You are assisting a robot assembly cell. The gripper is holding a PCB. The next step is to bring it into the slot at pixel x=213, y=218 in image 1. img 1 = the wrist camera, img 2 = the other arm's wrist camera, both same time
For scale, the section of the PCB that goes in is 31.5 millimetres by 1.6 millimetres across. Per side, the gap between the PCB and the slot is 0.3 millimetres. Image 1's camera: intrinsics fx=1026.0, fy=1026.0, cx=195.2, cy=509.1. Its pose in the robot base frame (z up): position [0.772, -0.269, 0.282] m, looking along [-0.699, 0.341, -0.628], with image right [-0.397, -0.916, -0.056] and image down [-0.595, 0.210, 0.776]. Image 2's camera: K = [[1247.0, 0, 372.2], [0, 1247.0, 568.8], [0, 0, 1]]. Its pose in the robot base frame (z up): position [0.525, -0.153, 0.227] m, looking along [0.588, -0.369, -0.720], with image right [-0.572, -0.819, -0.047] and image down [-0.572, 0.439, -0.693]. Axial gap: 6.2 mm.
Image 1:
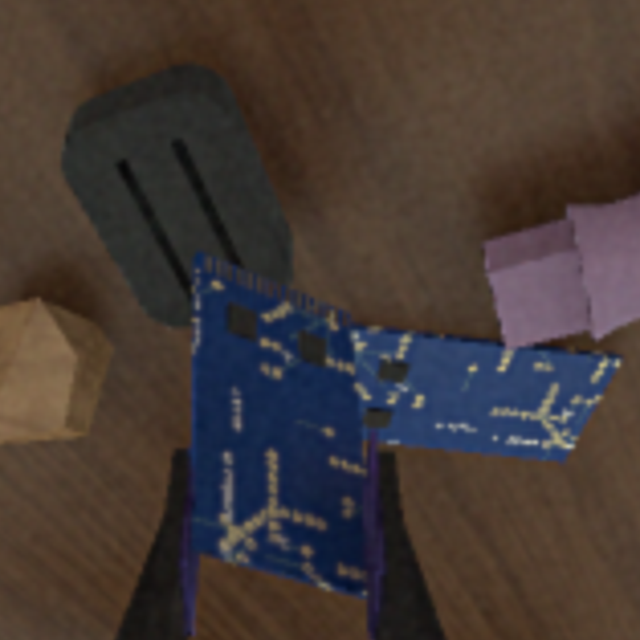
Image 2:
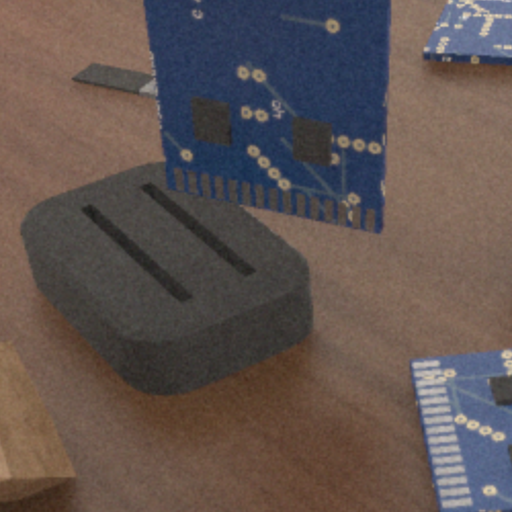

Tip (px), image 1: (275, 285)
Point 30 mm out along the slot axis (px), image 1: (205, 334)
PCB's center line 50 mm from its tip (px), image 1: (284, 530)
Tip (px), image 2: (274, 208)
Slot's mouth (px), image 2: (195, 226)
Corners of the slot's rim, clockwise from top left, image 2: (138, 186), (150, 182), (257, 271), (244, 276)
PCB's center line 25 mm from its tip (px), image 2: (266, 40)
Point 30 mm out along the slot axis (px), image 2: (160, 21)
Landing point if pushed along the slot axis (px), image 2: (278, 247)
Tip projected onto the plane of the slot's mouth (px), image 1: (275, 263)
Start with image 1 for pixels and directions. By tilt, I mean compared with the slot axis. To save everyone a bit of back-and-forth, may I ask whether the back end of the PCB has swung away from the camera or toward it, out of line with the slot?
Away
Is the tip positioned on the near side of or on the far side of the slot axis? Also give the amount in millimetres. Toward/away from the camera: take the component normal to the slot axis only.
Far side, 9.0 mm
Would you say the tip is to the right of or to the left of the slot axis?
Right
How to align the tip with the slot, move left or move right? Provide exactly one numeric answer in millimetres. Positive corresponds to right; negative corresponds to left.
-11.1
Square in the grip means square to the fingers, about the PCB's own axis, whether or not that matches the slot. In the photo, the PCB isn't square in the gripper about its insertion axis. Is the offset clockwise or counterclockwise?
Clockwise
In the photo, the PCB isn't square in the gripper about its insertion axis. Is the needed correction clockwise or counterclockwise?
Counterclockwise
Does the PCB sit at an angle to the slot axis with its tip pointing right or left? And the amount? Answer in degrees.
Left, 2.4°
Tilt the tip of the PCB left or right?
Right
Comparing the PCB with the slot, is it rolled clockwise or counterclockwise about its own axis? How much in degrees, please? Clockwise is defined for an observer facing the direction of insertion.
Counterclockwise, 37.8°
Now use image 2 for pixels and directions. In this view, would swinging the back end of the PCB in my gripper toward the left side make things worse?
No
